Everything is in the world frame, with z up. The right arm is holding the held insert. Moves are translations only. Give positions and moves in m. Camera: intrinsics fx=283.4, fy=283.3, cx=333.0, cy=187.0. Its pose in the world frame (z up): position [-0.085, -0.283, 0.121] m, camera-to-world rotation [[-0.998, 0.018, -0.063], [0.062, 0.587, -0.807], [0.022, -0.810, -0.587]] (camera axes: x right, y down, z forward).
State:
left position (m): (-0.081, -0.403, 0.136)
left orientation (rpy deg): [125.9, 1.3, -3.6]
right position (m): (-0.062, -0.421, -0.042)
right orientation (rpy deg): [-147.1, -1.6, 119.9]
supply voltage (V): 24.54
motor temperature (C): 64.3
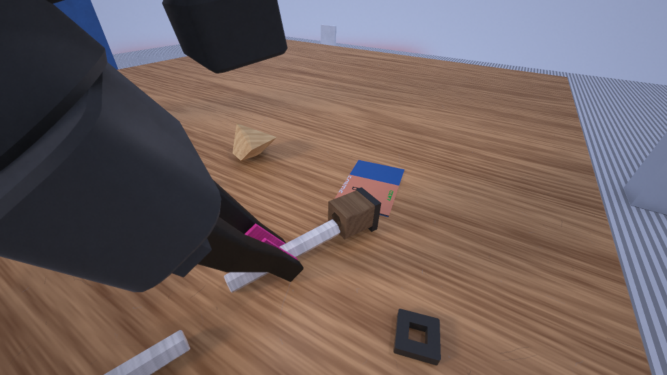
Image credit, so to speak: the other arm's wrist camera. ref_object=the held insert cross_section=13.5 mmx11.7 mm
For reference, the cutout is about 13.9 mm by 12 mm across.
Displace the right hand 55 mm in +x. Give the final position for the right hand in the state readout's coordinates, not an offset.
(-0.007, -0.421, -0.042)
